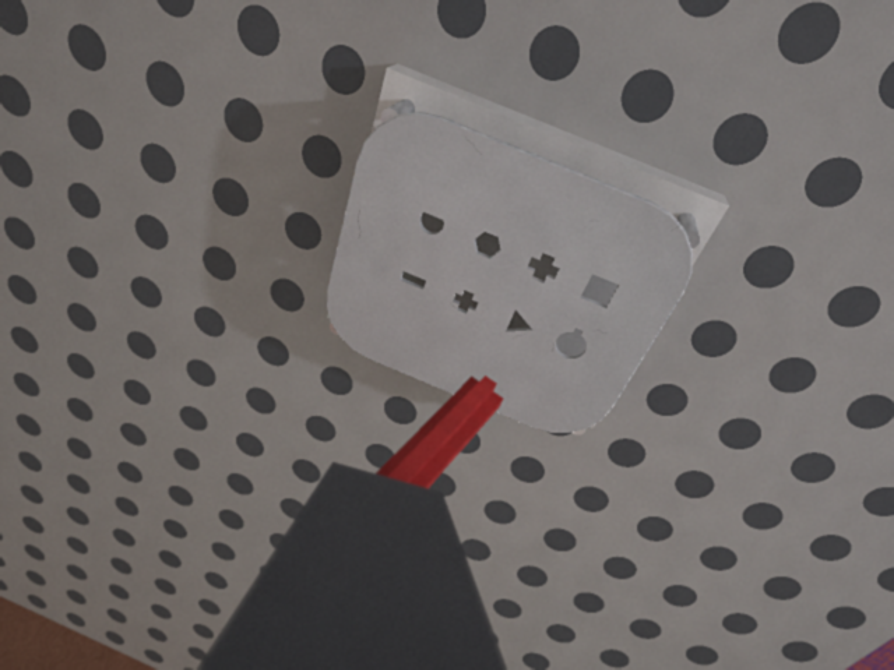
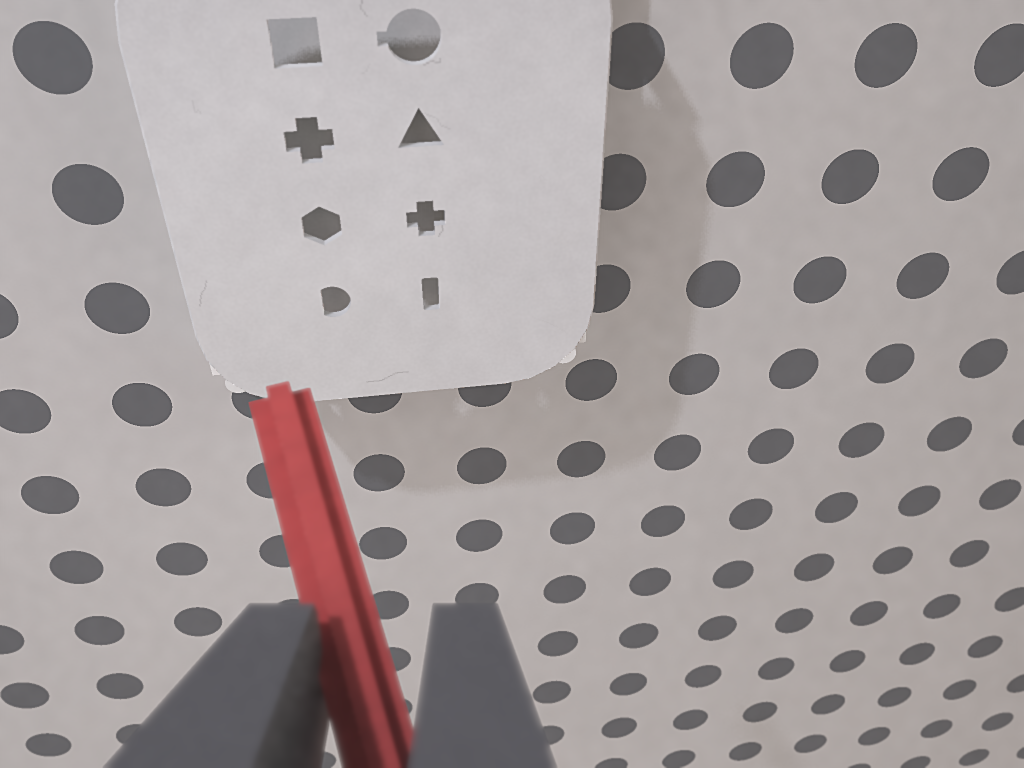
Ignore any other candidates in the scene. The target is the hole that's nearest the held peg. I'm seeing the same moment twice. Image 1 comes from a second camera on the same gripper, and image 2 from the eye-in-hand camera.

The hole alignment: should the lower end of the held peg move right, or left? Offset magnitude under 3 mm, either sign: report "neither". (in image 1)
Right
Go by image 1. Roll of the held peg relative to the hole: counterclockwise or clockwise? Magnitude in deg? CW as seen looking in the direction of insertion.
Clockwise, 1°
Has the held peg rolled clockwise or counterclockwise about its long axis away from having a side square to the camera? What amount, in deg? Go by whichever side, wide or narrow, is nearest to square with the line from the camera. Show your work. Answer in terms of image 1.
Across its leading end, its midline runs from [470, 379] to [502, 402]
Square to the camera, that would run from [471, 377] to [500, 404]
So it's rolled about 12° counterclockwise
=> Counterclockwise, 12°
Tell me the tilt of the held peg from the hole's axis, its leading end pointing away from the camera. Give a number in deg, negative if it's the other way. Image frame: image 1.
-11
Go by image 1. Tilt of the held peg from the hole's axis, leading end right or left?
Right
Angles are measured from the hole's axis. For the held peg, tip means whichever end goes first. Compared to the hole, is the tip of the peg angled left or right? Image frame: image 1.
Right.
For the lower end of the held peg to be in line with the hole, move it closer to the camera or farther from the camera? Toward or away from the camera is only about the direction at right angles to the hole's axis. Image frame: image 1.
Farther
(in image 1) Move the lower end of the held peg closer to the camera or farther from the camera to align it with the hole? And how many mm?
Farther, 2.9 mm
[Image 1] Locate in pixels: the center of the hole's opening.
[543, 268]
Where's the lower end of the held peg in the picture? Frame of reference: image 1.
[486, 390]
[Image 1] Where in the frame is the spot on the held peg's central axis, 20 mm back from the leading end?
[421, 460]
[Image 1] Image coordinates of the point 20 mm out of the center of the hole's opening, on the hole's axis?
[533, 300]
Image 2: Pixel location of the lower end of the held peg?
[280, 400]
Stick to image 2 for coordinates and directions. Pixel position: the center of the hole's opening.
[309, 140]
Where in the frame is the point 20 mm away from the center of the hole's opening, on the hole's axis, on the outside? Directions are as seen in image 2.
[306, 193]
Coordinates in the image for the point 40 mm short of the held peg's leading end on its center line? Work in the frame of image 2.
[371, 726]
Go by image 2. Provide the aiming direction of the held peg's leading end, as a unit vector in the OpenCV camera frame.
[-0.35, -0.78, 0.51]
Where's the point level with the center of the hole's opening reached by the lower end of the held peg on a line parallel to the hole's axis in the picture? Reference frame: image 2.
[298, 163]
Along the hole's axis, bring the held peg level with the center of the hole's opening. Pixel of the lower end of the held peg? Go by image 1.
[533, 255]
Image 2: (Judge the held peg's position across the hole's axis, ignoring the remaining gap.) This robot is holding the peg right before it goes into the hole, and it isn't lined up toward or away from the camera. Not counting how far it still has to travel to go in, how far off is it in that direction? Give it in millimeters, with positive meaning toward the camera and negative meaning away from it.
-4.4 mm
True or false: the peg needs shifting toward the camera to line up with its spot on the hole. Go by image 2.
True
